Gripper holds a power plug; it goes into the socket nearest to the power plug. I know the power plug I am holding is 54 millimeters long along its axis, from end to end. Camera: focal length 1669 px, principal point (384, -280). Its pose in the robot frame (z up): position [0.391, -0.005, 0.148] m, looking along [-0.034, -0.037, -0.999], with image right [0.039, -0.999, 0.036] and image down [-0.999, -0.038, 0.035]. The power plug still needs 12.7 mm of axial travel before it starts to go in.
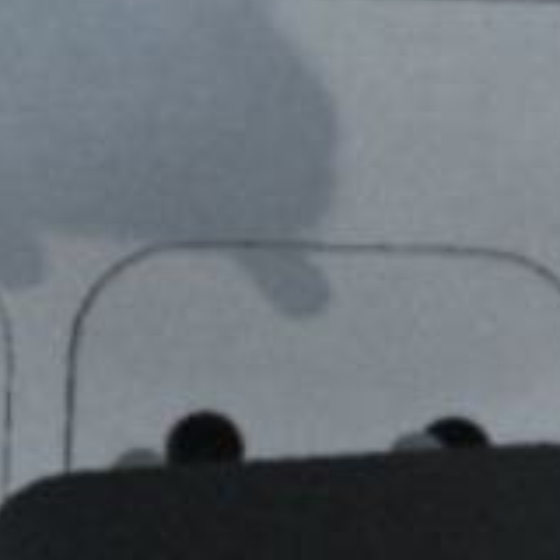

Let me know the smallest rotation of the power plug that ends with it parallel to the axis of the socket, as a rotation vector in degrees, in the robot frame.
[-9, -3, 0]
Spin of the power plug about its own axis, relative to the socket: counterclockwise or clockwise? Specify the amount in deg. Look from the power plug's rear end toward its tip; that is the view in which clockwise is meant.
Counterclockwise, 1 degree
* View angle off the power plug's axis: 24 degrees
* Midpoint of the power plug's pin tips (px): (278, 468)
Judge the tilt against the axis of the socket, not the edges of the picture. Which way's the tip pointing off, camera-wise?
Away from the camera.
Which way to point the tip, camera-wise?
Toward the camera.
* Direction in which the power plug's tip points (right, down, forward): [-0.19, 0.01, 0.98]
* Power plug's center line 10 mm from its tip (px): (298, 536)
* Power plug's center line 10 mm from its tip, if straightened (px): (274, 545)
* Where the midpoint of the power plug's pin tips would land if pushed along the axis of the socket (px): (283, 388)
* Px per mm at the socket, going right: 13.1
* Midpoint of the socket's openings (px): (329, 453)
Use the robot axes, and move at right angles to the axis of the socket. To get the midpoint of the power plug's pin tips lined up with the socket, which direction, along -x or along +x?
-x
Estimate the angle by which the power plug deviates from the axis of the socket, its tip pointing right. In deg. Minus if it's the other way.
-9
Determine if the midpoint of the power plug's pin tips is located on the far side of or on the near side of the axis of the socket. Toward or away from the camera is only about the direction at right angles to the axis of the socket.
Near side
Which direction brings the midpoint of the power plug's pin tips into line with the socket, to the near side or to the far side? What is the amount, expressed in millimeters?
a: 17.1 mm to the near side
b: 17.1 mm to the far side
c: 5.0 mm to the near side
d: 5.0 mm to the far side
d
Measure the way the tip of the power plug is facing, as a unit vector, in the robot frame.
[-0.05, 0.15, -0.99]
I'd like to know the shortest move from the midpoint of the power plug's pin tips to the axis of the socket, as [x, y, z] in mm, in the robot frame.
[-4.9, -3.7, 0.0]
